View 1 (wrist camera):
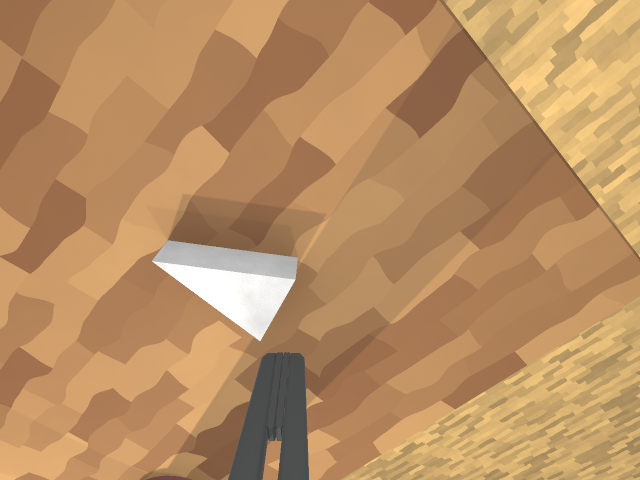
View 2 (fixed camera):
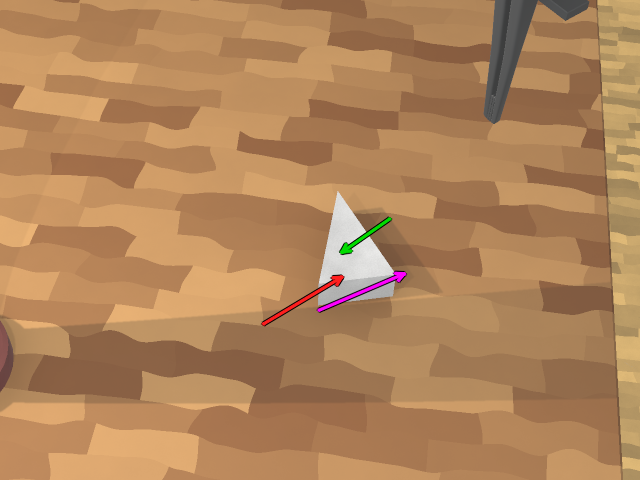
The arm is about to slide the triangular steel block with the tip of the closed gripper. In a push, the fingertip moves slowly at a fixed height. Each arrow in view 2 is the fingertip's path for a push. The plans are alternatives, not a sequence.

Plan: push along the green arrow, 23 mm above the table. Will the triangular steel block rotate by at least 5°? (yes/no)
yes

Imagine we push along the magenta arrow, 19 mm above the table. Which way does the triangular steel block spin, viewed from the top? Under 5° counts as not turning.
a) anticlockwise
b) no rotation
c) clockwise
a
